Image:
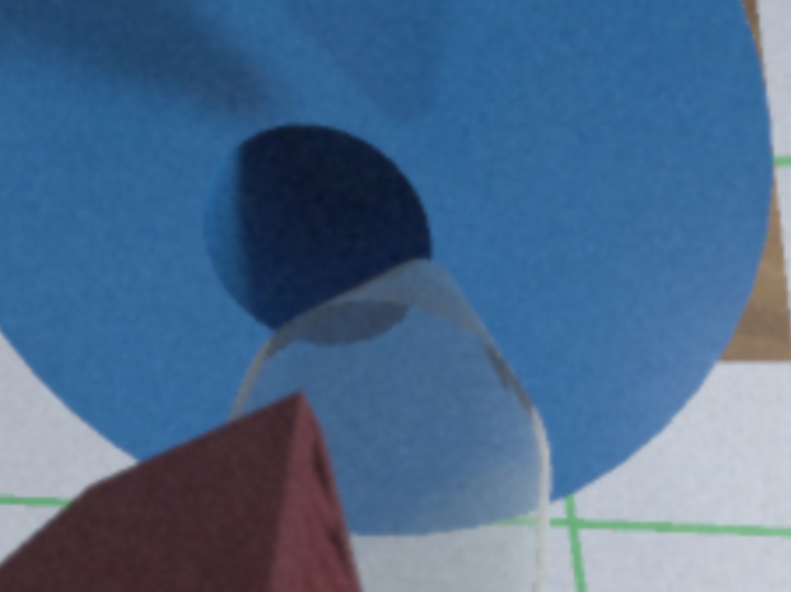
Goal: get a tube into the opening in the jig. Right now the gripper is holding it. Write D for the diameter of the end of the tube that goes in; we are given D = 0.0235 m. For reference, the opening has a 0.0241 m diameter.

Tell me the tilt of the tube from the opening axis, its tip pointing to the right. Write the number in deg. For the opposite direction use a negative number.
0
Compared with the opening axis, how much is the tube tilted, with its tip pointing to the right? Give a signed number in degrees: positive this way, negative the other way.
0
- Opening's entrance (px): (314, 235)
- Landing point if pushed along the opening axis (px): (441, 212)
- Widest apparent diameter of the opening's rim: 240 px
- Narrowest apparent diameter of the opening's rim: 208 px
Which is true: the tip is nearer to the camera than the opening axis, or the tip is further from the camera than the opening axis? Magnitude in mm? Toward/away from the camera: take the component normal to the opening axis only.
Nearer, 7 mm
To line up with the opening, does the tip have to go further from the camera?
Yes
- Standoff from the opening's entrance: 14 mm
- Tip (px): (424, 290)
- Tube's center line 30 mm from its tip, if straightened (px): (368, 538)
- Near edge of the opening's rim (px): (346, 132)
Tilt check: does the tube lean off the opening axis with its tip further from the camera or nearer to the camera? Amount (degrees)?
0°
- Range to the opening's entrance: 14.4 cm
